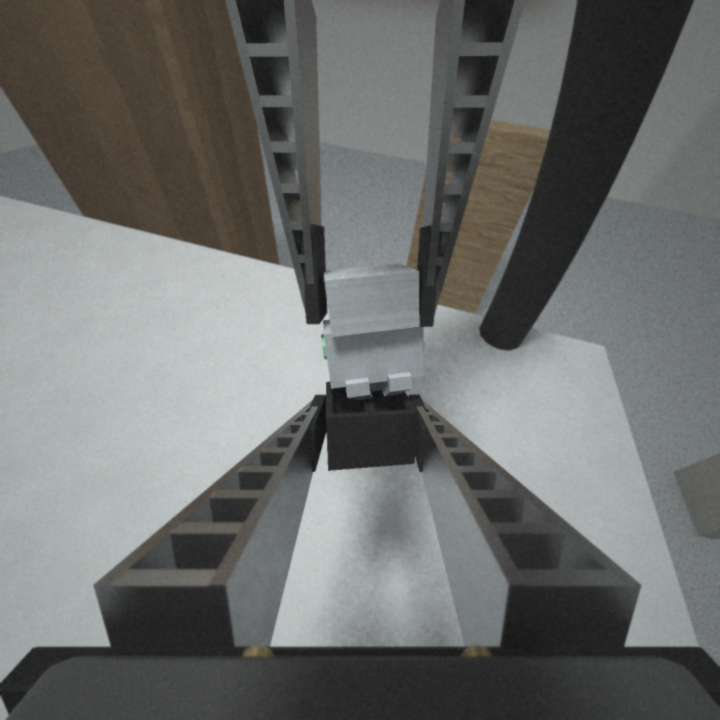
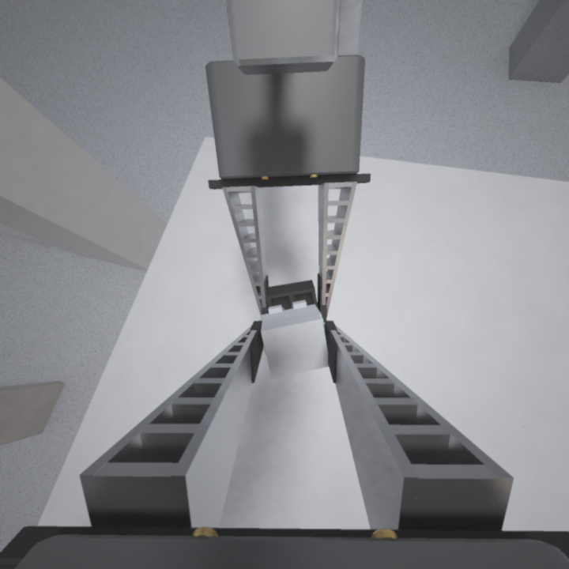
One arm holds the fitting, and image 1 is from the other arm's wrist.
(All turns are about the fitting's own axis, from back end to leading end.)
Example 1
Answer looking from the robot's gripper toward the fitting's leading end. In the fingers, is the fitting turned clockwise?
no

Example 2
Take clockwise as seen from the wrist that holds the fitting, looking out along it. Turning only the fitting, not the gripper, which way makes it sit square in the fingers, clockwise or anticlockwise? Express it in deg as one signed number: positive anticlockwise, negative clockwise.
-10
